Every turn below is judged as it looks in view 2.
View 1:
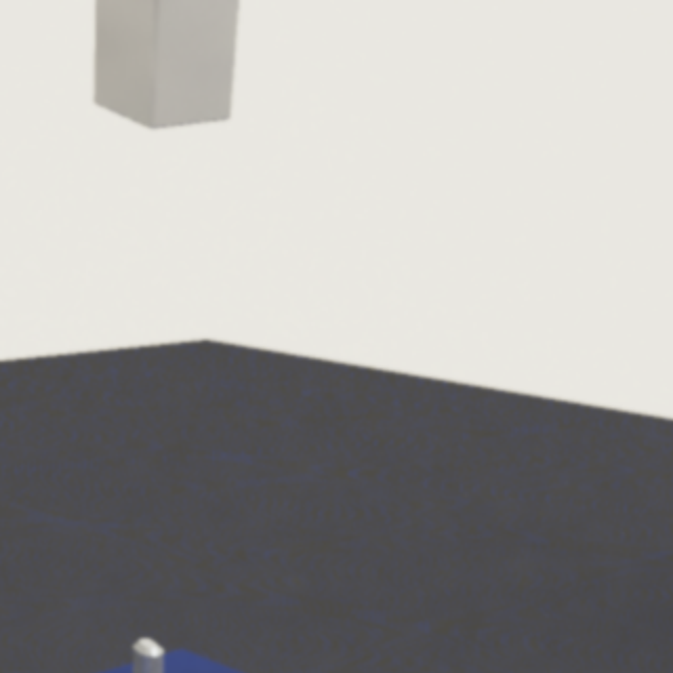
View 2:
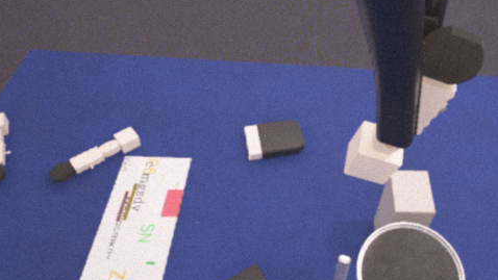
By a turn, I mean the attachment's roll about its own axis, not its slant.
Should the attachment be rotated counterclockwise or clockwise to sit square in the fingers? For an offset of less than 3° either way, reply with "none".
Clockwise

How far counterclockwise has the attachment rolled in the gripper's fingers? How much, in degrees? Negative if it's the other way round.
+16
